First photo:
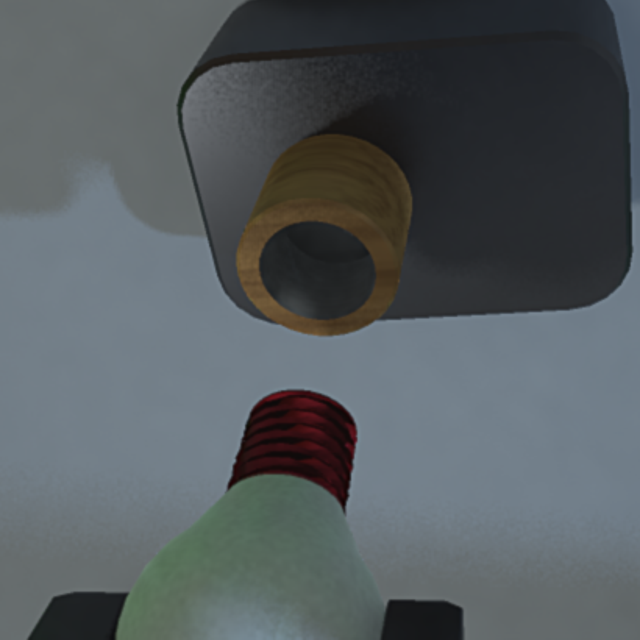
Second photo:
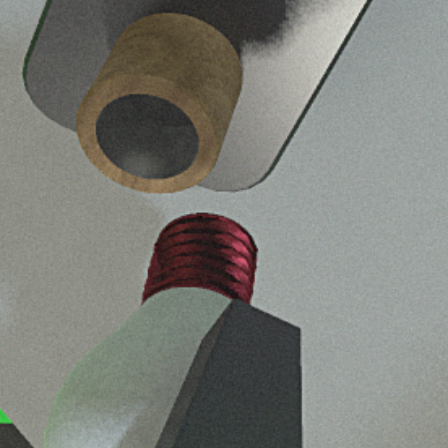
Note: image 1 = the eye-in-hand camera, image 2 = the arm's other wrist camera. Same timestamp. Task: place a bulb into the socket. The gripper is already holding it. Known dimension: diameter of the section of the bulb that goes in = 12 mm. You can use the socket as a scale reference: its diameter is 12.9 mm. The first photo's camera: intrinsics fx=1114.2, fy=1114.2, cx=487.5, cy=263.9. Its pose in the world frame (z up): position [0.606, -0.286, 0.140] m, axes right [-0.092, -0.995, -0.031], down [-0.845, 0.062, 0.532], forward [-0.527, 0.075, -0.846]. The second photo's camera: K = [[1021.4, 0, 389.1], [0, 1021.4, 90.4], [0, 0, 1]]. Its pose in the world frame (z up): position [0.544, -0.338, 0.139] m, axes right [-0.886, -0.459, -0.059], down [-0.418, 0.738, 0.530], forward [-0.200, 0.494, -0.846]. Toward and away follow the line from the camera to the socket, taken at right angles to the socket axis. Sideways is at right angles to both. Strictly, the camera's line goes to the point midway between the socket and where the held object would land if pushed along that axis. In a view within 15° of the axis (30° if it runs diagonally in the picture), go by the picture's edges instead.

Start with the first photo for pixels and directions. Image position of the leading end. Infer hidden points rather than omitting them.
[303, 426]
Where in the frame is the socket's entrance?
[317, 271]
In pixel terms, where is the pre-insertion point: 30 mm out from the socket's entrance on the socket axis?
[261, 457]
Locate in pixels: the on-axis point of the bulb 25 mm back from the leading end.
[257, 632]
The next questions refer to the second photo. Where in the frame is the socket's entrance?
[147, 137]
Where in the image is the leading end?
[206, 248]
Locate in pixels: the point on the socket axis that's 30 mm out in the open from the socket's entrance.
[68, 311]
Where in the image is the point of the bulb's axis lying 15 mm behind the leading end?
[188, 349]
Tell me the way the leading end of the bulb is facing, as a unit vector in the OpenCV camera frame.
[-0.02, -0.57, 0.82]
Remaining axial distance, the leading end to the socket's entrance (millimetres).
12 mm
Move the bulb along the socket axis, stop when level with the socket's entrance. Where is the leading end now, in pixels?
[227, 183]
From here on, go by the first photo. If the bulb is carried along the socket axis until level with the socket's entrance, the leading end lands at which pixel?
[321, 355]
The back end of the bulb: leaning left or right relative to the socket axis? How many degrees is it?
Right, 2 degrees
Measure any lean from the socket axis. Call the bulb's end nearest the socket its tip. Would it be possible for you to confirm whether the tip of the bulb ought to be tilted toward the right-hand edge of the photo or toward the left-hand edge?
It ought to be tilted toward the right-hand edge.
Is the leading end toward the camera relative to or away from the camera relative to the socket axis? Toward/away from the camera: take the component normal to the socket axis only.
Away
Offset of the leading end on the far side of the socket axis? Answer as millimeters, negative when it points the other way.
+11
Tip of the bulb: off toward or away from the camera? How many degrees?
Toward, 5°
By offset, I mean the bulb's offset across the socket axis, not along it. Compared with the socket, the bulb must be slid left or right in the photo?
Left
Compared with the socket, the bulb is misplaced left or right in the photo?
Right
